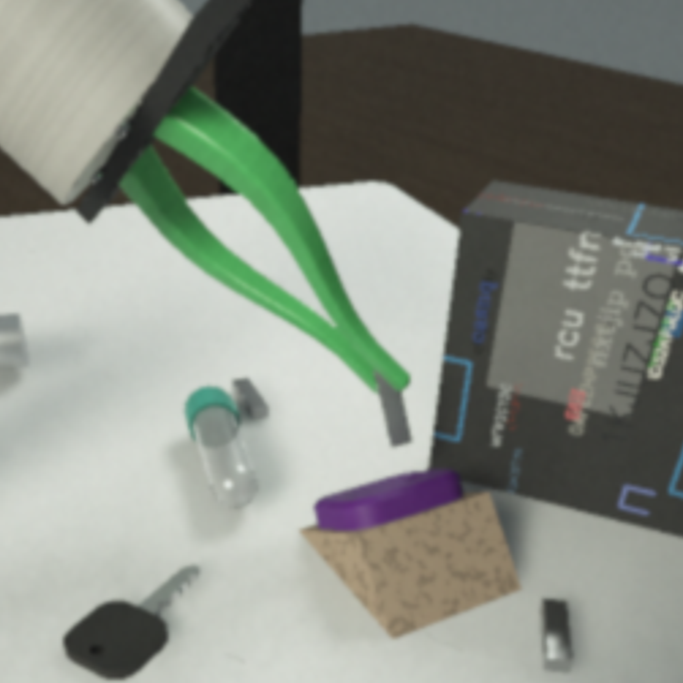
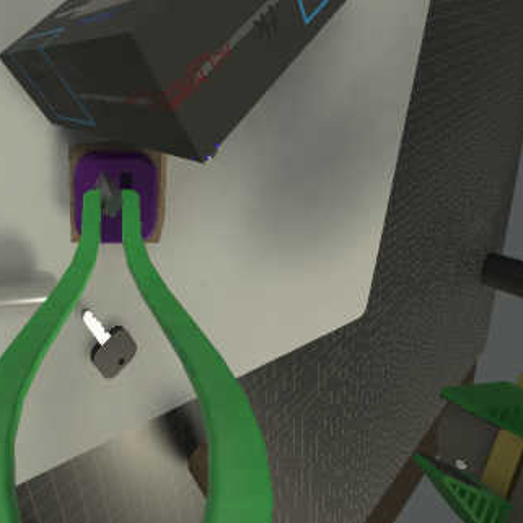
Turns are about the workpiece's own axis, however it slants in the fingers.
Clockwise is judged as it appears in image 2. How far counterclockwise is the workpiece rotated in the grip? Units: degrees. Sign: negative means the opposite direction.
-29
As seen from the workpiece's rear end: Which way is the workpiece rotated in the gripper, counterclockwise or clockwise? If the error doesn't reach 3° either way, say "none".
Clockwise
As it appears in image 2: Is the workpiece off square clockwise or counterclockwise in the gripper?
Clockwise
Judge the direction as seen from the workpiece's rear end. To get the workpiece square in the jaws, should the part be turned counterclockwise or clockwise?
Counterclockwise
